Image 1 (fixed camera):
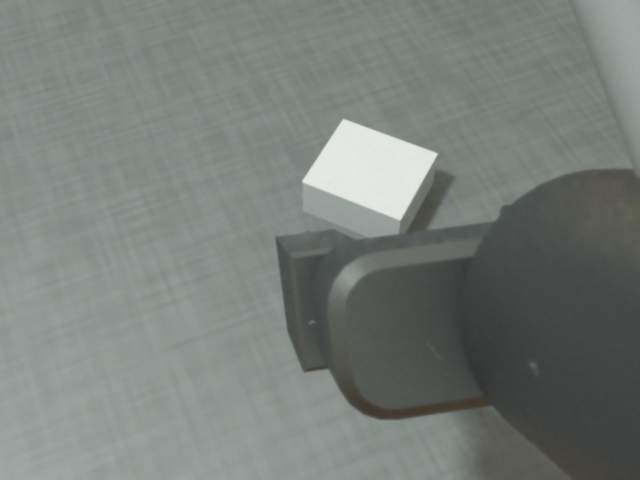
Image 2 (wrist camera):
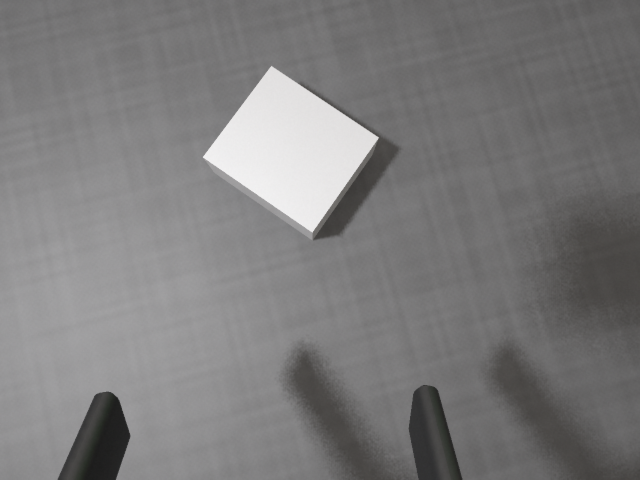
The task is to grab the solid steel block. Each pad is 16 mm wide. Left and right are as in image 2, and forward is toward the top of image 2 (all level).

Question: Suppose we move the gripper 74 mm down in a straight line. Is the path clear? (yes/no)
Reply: no
